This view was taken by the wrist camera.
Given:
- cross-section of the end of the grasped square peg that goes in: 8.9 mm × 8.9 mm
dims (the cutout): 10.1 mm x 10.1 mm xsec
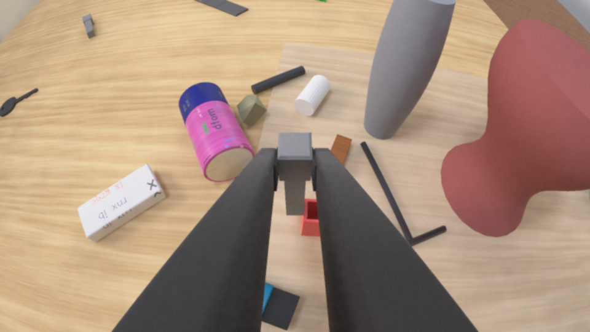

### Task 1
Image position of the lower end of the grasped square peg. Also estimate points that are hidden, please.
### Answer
(294, 207)
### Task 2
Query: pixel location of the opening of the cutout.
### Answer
(317, 210)
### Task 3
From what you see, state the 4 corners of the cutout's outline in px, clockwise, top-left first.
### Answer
(307, 201), (326, 202), (326, 220), (307, 218)
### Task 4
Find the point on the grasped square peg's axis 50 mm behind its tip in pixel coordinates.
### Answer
(294, 152)
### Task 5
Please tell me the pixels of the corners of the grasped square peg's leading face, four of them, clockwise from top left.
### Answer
(286, 200), (303, 200), (303, 215), (286, 215)
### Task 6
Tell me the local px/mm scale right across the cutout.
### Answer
1.9
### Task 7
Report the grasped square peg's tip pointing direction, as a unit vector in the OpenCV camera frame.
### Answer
[0.00, 0.54, 0.84]
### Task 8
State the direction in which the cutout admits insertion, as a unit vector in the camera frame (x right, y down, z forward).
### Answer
[-0.04, 0.53, 0.85]
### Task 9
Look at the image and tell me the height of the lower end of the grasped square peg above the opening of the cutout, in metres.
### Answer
0.0016 m
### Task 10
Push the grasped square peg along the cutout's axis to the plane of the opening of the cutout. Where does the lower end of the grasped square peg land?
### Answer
(294, 208)
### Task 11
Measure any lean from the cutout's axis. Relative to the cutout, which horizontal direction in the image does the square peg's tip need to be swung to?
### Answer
Left
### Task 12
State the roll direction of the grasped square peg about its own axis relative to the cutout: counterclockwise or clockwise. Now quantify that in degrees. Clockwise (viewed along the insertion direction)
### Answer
Counterclockwise, 3.2°
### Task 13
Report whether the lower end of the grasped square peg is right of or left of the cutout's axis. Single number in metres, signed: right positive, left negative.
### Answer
-0.0116
